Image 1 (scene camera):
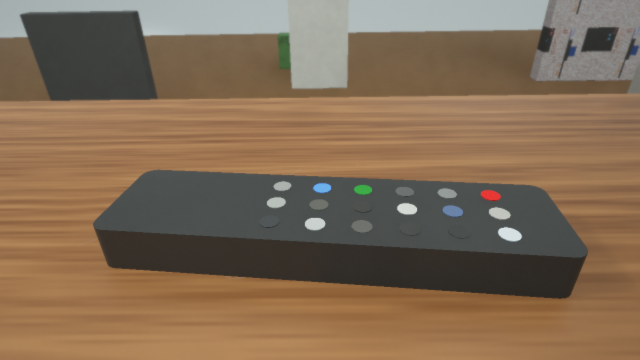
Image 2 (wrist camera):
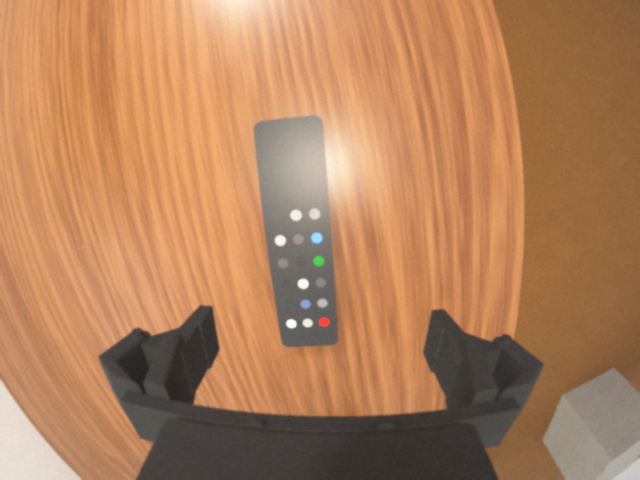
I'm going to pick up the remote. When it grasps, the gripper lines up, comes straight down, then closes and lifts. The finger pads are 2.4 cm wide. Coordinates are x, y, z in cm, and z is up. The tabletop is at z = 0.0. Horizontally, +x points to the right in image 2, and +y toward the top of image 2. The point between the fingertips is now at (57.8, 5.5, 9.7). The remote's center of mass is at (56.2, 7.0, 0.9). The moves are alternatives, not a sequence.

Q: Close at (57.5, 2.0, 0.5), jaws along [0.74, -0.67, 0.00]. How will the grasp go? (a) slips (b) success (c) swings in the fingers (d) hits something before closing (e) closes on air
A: d

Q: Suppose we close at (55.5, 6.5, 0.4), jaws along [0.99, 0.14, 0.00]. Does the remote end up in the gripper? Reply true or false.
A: true

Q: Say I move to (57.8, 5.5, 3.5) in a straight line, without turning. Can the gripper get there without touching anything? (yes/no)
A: yes

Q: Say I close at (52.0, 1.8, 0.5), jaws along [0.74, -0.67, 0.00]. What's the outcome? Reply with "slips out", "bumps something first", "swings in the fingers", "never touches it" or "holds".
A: bumps something first

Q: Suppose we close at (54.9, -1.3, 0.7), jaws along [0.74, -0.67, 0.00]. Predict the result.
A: It slips out as the fingers close.

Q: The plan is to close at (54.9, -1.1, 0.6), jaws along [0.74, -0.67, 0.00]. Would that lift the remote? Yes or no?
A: No

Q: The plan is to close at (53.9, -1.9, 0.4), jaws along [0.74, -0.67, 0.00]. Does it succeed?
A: No

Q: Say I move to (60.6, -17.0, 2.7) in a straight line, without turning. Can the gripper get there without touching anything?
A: Yes

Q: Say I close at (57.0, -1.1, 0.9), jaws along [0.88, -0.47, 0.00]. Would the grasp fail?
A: Yes
